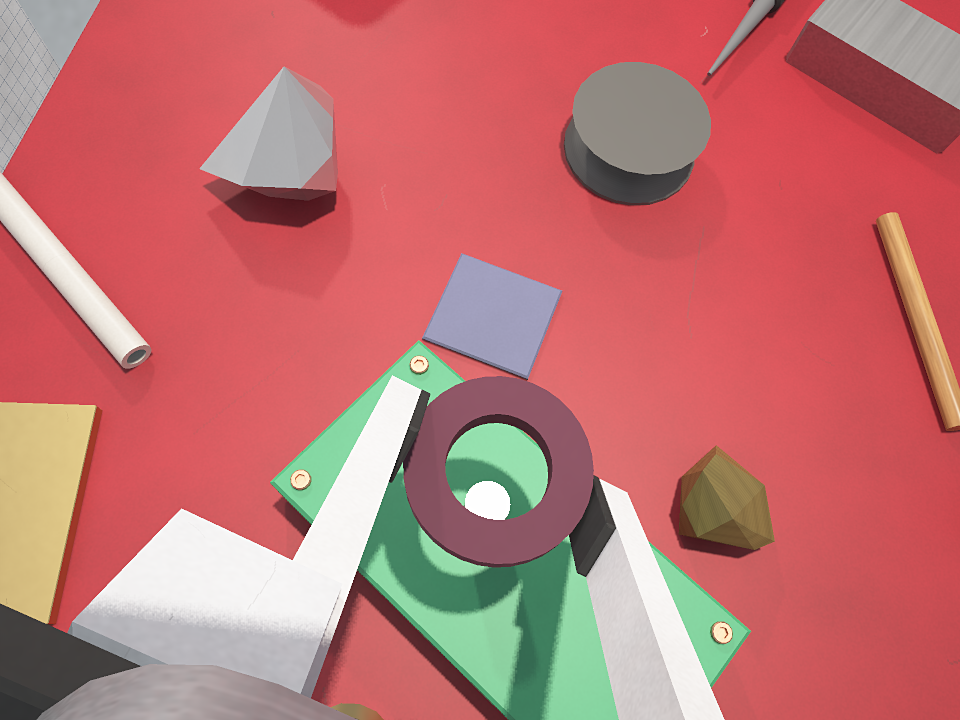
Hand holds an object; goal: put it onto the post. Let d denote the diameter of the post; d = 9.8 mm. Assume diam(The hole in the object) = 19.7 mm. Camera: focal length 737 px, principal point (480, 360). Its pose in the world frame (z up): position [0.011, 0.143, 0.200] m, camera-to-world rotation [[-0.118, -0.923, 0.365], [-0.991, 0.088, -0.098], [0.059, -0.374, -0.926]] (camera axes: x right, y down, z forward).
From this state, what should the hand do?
It's lined up and straight, so slide it straight on.
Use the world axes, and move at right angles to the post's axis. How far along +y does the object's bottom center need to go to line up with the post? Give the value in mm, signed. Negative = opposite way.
+0.4
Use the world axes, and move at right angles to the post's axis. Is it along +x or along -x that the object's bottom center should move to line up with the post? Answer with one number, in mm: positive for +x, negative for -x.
-1.6
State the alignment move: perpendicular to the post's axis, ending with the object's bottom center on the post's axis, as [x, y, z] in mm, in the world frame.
[-1.6, 0.4, 0.0]
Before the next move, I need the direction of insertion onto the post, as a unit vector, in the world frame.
[0.00, 0.00, -1.00]
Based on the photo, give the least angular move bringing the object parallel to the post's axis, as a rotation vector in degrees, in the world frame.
[0, 0, 0]
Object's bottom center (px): (496, 472)
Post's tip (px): (487, 503)
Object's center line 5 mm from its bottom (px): (498, 466)
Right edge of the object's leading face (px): (587, 474)
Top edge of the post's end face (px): (487, 481)
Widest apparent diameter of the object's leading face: 184 px
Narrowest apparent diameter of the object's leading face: 179 px
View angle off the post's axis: 11.6°
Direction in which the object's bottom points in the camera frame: [-0.06, 0.37, 0.93]
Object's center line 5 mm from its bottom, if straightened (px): (498, 466)
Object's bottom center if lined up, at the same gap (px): (495, 481)
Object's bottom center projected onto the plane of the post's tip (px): (488, 495)
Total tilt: 0.0°
